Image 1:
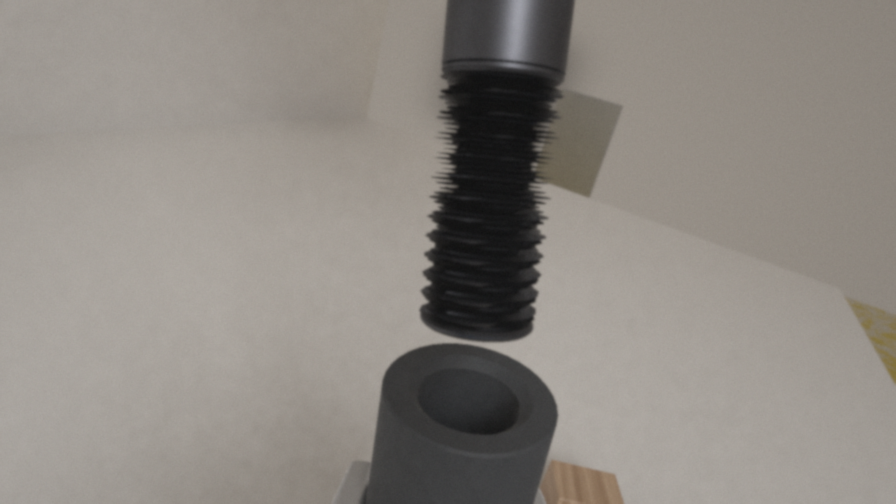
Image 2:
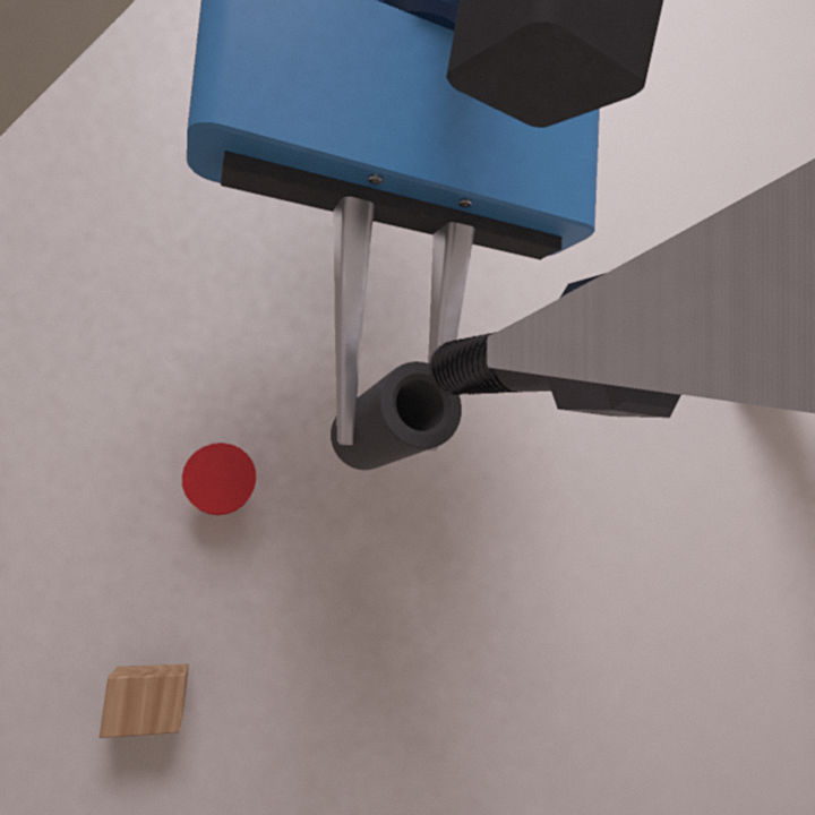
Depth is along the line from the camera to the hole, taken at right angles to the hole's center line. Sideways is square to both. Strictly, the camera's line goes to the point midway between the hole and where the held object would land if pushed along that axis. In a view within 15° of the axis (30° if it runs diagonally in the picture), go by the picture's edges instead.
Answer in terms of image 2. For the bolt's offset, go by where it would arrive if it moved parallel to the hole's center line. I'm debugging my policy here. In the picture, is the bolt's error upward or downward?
Upward
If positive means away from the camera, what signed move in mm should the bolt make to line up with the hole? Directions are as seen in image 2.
-5.9 mm
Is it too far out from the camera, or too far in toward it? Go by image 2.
Too far out from the camera, 5.9 mm.
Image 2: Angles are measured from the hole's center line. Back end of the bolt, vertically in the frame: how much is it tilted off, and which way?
12°, down
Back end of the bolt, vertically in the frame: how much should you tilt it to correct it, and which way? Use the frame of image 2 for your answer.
12°, up
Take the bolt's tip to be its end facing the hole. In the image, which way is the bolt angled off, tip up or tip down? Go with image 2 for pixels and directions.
Tip up
